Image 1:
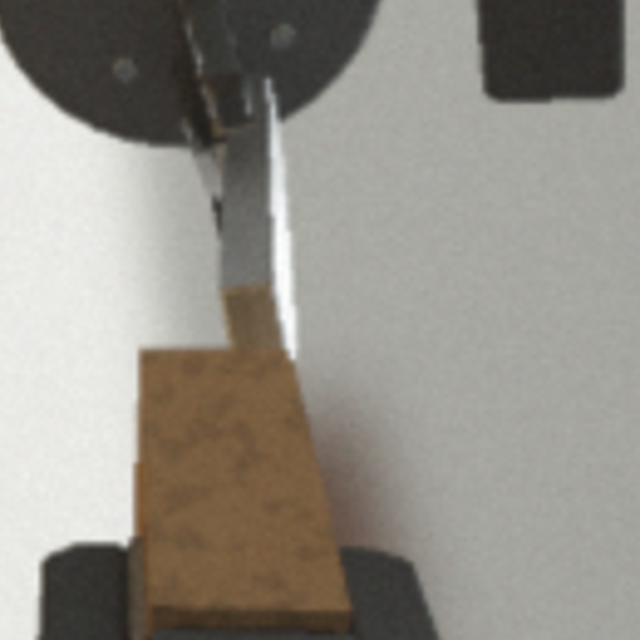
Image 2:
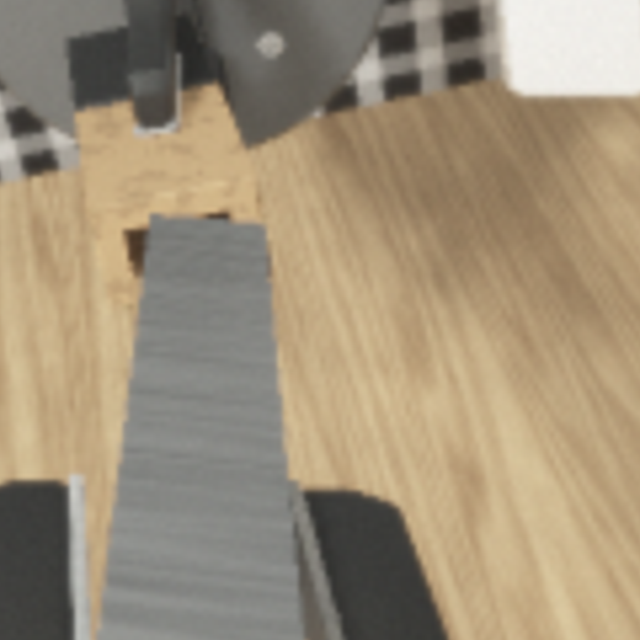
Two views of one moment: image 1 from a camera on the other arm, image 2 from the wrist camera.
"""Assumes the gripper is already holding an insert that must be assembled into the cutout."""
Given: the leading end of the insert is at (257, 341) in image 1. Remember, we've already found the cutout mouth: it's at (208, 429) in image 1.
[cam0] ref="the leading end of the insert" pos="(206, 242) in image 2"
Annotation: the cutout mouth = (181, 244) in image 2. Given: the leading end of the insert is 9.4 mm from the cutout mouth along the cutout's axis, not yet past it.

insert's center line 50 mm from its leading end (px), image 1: (255, 146)
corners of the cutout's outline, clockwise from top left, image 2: (122, 230), (231, 209), (240, 259), (133, 279)
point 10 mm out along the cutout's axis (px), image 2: (194, 294)
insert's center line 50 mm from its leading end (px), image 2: (200, 563)
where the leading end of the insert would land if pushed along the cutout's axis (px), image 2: (193, 198)
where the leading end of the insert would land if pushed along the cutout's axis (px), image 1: (270, 410)
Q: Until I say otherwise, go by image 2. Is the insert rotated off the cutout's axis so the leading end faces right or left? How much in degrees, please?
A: right, 7°
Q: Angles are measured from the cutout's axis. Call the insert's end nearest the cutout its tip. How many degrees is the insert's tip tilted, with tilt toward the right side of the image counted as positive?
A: 7°
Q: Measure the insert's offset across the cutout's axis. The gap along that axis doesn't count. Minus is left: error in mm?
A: 2.6 mm
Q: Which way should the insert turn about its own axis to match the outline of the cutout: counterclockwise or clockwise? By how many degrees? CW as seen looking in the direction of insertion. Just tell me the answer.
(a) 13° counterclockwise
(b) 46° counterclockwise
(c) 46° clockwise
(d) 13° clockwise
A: a
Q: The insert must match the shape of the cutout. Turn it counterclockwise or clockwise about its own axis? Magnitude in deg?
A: counterclockwise, 13°
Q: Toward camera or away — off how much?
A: 5.2 mm toward the camera.
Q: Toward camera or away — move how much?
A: 5.2 mm away from the camera.
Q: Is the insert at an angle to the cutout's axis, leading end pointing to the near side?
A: no
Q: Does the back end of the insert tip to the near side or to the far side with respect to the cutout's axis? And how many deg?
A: near side, 8°
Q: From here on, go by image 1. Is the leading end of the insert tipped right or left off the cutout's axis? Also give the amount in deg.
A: left, 6°
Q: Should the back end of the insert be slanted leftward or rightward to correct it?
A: It should be slanted leftward.
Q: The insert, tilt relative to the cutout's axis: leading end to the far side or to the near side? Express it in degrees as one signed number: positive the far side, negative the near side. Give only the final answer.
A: -9
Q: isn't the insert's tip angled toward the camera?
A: yes
